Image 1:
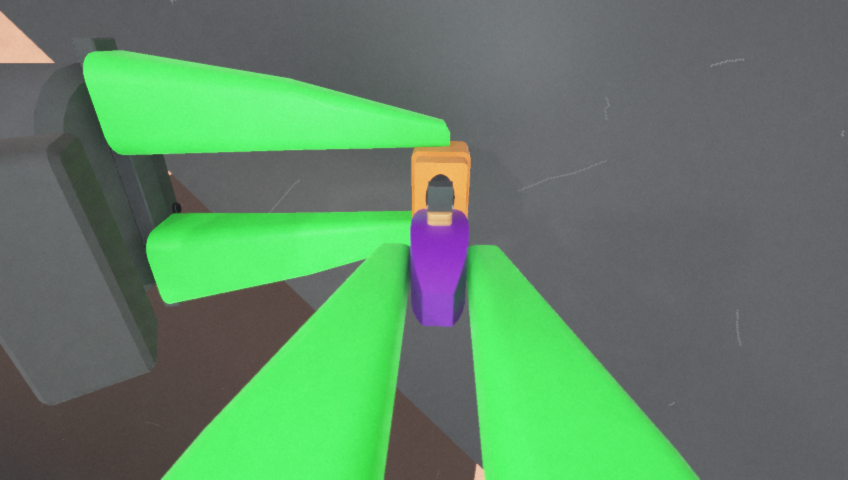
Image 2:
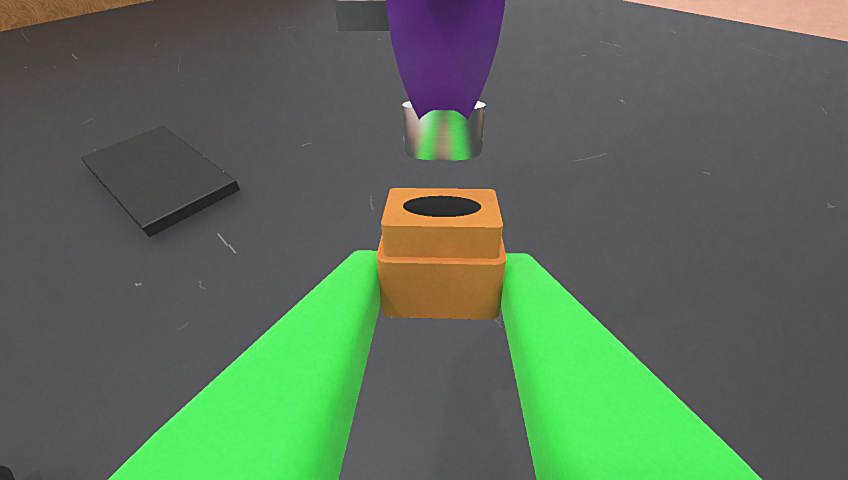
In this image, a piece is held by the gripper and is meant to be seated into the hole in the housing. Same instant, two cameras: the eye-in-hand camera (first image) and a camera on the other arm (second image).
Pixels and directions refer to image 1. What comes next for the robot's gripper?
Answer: It's lined up and straight, so push it straight in.
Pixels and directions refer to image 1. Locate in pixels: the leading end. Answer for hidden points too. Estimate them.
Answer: [439, 212]
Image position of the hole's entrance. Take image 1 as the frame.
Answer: [440, 198]
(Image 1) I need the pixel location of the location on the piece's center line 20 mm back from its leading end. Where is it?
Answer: [439, 242]
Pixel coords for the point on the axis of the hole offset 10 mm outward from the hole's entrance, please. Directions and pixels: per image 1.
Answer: [439, 210]
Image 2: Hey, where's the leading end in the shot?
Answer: [442, 153]
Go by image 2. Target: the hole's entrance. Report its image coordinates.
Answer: [441, 205]
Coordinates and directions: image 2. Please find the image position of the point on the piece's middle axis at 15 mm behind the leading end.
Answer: [444, 74]
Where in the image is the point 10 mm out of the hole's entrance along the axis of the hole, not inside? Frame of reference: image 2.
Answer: [442, 162]
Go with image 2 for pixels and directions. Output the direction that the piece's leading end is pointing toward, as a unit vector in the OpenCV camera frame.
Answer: [0.01, 0.84, 0.54]
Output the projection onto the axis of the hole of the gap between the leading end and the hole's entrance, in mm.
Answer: 12.0
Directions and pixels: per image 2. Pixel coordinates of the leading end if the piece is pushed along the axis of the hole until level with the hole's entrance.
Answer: [441, 205]
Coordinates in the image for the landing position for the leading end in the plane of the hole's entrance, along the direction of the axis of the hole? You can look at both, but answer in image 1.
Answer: [440, 198]
